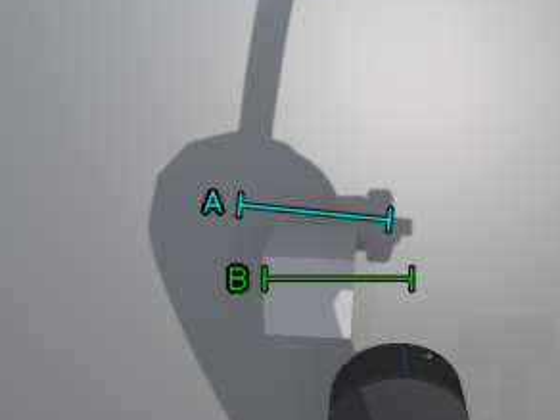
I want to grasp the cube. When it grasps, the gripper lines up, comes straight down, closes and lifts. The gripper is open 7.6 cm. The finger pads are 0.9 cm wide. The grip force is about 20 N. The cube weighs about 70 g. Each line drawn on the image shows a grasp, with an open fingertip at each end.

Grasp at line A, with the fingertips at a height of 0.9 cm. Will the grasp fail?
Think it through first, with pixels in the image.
Open fingertips: (239, 205) and (389, 219)
Way in: clear.
Between the pads: nothing. They close 0.5 cm to the side of it.
Answer: Yes.
